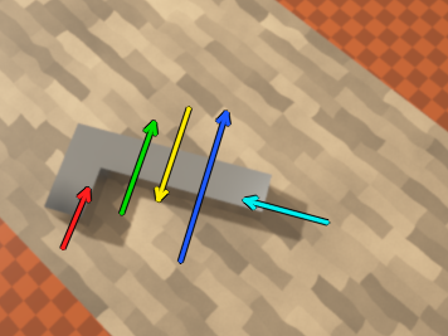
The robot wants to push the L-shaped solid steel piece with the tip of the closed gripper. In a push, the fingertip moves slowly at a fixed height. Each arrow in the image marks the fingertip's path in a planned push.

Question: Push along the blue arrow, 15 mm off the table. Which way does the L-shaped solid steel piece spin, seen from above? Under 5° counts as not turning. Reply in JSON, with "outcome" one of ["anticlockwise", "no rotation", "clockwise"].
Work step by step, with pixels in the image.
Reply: The push goes from (180, 261) to (226, 112).
In the image, it goes mostly up.
The center of mass is at (150, 175).
The push's line passes right of the center of mass.
Pushing up, right of the center of mass, turns it counterclockwise.
Answer: {"outcome": "anticlockwise"}
